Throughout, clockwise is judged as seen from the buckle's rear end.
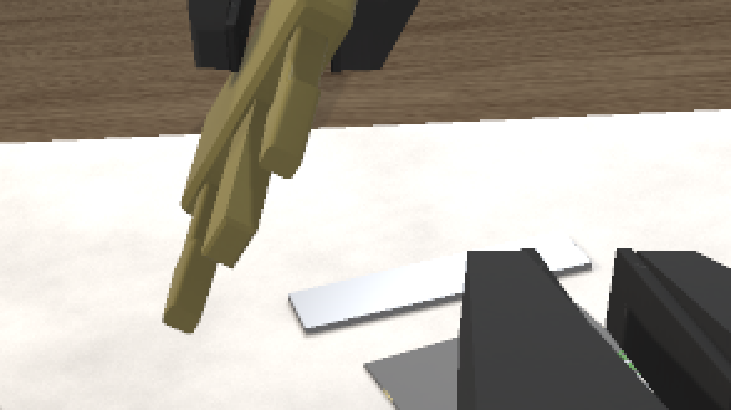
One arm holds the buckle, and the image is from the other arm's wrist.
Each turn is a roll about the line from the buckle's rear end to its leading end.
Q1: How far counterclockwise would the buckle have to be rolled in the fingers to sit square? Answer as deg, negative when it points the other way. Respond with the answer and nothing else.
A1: -29
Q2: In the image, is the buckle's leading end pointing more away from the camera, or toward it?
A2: toward
